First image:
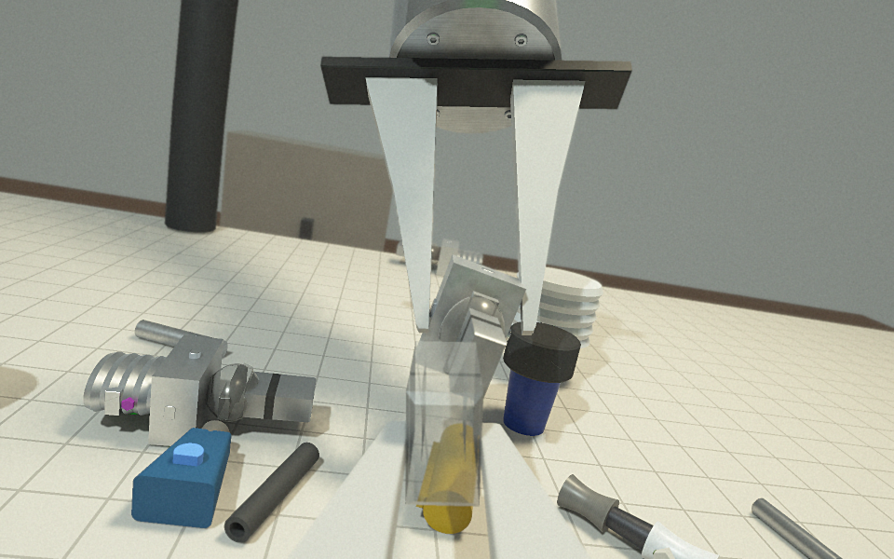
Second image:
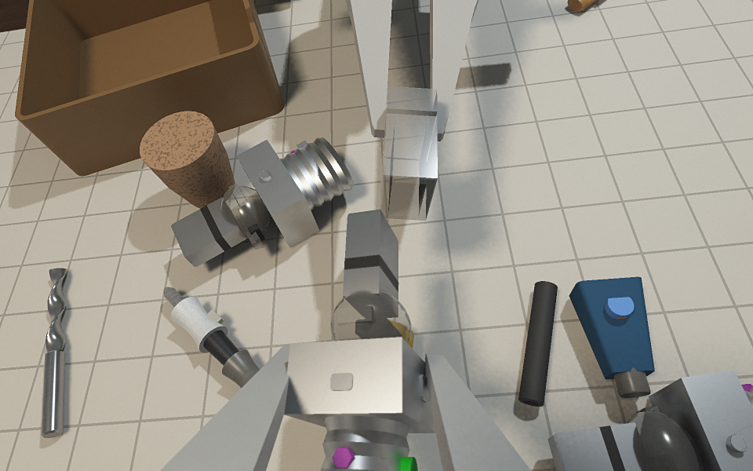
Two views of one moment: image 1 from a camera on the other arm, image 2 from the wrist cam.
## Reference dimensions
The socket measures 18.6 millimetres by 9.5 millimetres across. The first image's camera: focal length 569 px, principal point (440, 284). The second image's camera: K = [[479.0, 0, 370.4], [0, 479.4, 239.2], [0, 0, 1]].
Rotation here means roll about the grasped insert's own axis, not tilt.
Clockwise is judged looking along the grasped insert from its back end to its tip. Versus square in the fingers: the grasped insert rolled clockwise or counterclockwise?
counterclockwise

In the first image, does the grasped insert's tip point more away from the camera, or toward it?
toward

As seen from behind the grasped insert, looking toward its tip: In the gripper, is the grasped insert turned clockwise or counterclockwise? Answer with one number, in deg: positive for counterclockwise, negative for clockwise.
19

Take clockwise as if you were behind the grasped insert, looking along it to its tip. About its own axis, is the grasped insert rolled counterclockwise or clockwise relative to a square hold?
counterclockwise

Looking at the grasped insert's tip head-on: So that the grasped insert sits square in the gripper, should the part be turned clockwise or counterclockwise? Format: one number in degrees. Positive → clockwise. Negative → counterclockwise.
-19

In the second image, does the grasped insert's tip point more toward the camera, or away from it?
away
